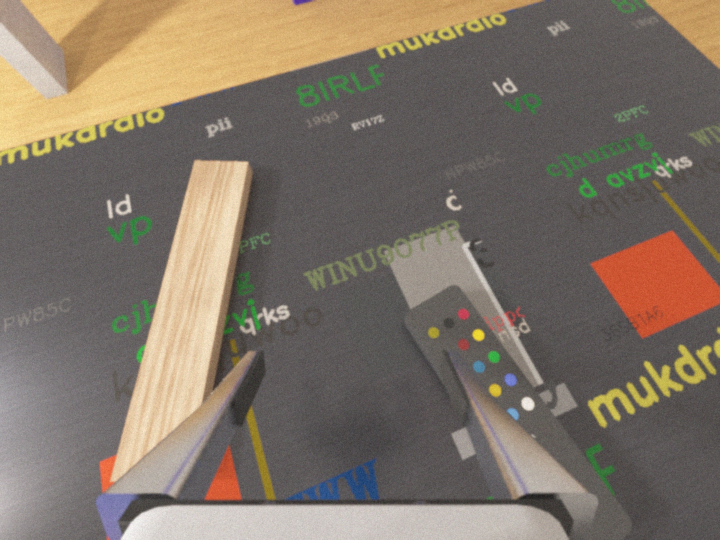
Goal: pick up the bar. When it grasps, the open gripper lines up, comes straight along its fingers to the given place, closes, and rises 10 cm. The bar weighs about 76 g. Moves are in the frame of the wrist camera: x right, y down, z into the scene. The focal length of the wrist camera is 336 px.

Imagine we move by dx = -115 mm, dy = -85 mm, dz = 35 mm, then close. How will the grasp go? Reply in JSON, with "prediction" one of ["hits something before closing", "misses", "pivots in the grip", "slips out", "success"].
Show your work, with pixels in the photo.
Open fingertips: [72, 188] and [215, 187]
Their height above the table: 81 mm
Way in: clear.
Between the pads: nothing. They close 84 mm short of it.
Answer: {"prediction": "misses"}

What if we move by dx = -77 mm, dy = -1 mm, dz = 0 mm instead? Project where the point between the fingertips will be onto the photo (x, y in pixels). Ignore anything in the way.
[179, 357]

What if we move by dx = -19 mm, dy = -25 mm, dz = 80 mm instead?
[327, 291]

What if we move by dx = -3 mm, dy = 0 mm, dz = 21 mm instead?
[348, 349]

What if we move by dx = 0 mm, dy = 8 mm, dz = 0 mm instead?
[352, 379]

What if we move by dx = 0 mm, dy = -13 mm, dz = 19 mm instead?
[353, 323]

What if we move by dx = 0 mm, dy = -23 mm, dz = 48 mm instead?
[354, 298]
